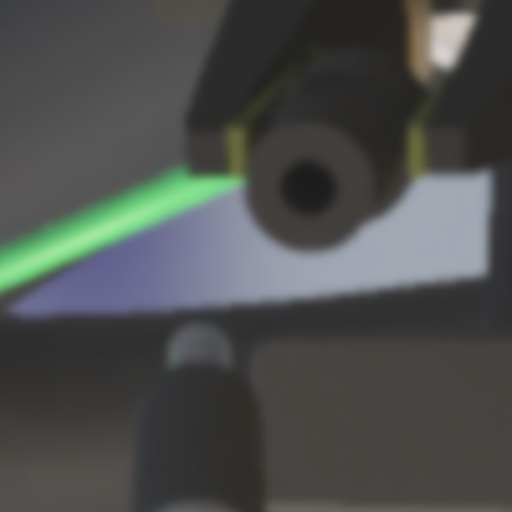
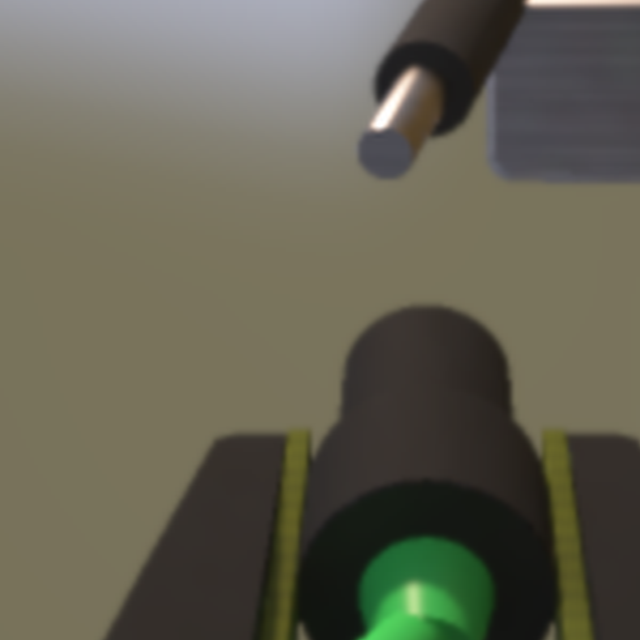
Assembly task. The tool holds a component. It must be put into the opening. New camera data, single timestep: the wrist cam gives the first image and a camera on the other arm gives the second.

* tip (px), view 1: (199, 352)
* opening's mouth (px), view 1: (308, 188)
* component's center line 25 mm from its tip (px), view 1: (198, 483)
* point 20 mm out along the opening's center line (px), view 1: (259, 249)
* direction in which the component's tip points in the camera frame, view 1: [-0.02, -0.34, 0.94]
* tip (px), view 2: (384, 153)
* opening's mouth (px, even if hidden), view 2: (426, 382)
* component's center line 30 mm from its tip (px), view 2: (463, 25)
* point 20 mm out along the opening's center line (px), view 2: (426, 262)
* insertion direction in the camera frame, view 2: [0.00, 0.37, -0.93]
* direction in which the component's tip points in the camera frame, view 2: [-0.21, 0.41, -0.89]
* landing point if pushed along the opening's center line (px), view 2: (377, 300)
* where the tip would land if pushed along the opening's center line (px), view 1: (273, 257)
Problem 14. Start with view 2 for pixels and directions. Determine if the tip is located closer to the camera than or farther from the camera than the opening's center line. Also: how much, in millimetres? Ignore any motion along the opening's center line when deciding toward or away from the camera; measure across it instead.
closer, 5.5 mm
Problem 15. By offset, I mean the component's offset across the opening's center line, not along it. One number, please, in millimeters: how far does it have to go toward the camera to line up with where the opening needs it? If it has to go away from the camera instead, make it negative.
-5.5 mm
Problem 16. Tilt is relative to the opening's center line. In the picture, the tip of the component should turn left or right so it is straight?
right
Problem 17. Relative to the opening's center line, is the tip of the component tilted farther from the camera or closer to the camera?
farther
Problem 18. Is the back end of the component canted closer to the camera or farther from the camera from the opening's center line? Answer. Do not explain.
closer
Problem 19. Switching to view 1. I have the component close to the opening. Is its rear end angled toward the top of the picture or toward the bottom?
Bottom
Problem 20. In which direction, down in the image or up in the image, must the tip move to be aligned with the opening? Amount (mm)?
up, 5.8 mm
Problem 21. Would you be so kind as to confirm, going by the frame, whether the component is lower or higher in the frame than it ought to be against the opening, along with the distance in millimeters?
Lower, 5.8 mm
